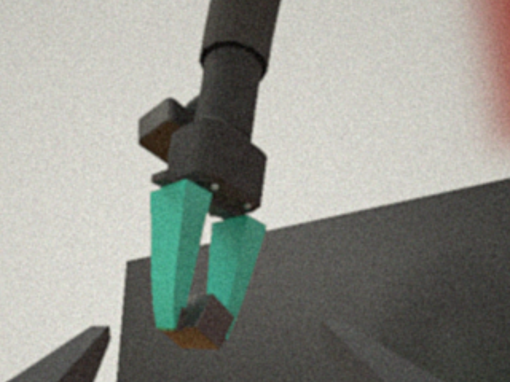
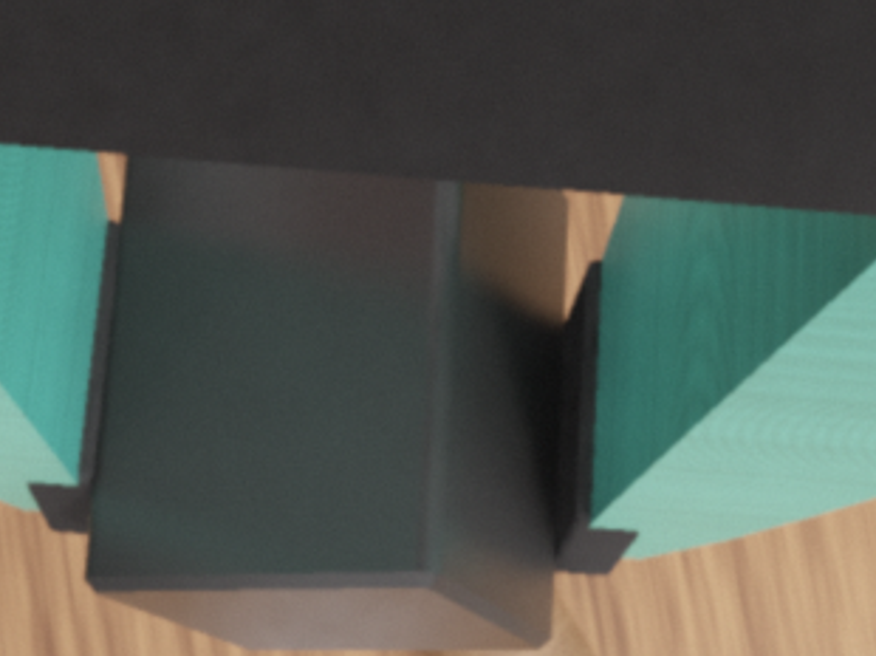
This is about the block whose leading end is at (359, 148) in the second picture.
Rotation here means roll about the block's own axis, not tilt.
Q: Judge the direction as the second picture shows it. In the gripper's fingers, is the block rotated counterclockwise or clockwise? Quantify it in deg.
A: 25 deg counterclockwise
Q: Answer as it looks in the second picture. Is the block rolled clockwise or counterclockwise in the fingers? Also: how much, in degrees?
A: 25 deg counterclockwise
